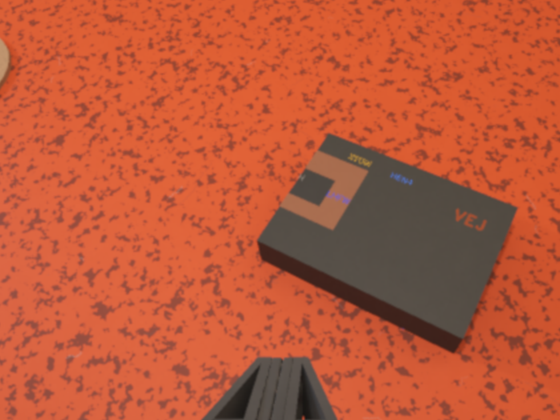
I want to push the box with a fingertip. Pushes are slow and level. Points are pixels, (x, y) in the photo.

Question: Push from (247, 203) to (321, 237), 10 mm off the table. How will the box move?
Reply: It slides, and turns counterclockwise by about 20° (seen from above).
